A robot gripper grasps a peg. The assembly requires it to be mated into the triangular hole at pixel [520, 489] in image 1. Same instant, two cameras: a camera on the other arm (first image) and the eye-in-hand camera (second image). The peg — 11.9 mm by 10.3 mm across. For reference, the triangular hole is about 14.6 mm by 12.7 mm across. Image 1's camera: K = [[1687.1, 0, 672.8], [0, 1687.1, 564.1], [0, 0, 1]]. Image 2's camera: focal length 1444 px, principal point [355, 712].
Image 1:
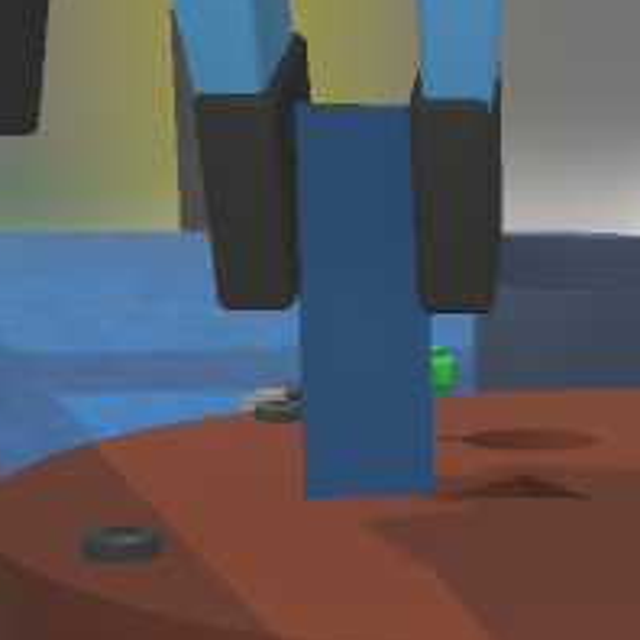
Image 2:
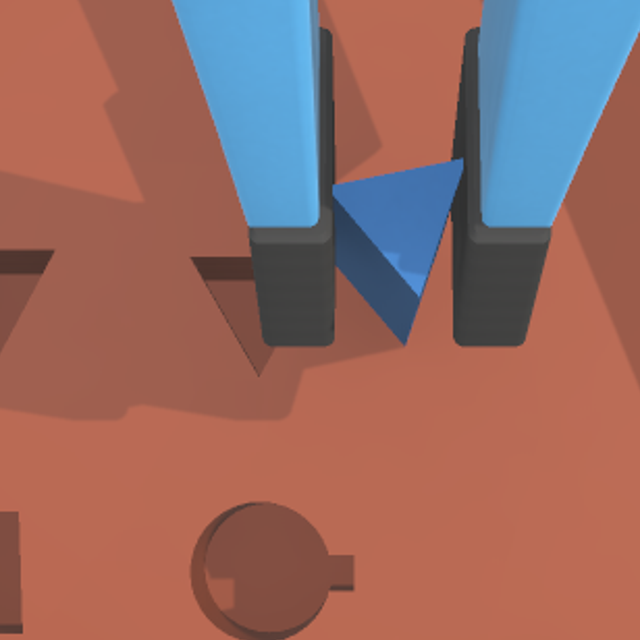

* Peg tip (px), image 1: [366, 489]
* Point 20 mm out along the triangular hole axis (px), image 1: [520, 279]
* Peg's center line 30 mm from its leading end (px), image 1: [359, 164]
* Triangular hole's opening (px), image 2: [258, 297]
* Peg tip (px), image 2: [393, 282]
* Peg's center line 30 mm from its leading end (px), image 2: [402, 226]
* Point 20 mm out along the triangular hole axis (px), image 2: [244, 264]
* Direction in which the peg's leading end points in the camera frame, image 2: [0.00, -0.13, 0.99]
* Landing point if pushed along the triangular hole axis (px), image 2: [393, 283]
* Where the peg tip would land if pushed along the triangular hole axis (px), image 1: [366, 490]
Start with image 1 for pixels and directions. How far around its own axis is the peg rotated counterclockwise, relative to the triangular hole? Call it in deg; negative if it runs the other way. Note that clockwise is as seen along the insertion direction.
11.2
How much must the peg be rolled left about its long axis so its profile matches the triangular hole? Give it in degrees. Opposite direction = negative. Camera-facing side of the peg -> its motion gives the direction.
11.2
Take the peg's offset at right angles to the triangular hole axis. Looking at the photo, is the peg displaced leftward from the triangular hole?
Yes
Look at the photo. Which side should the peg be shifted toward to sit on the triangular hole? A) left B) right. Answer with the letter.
B
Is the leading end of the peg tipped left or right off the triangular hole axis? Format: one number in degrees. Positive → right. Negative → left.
0.0
